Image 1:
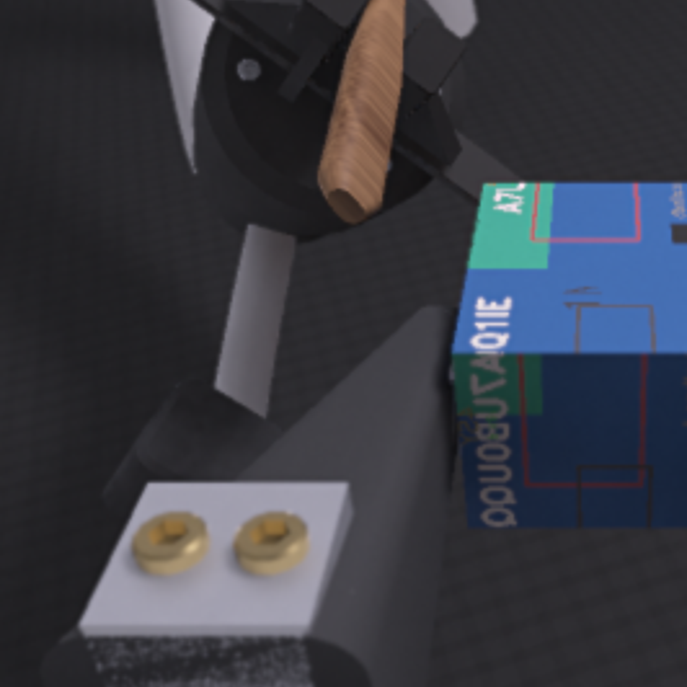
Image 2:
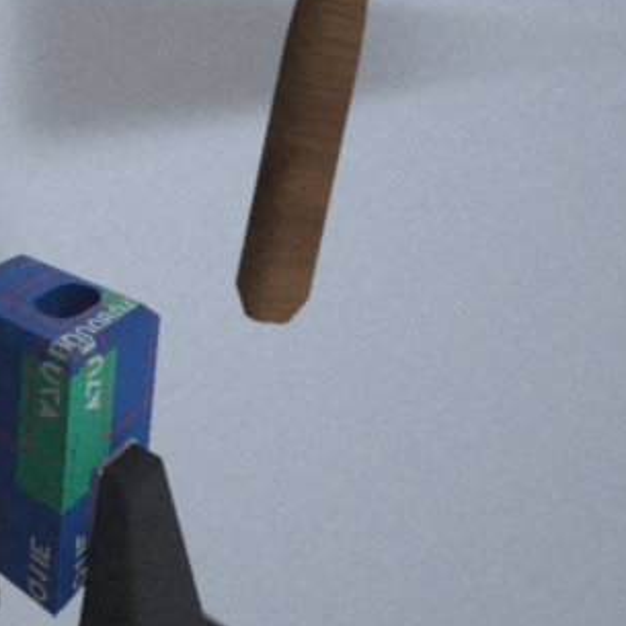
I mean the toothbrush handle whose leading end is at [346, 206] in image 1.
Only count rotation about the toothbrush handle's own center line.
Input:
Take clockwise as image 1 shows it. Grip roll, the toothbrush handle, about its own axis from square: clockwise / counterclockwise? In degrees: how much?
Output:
Clockwise, 21 degrees
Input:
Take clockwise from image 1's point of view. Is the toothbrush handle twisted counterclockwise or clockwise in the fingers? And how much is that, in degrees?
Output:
Clockwise, 21 degrees
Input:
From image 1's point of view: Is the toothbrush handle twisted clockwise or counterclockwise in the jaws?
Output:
Clockwise
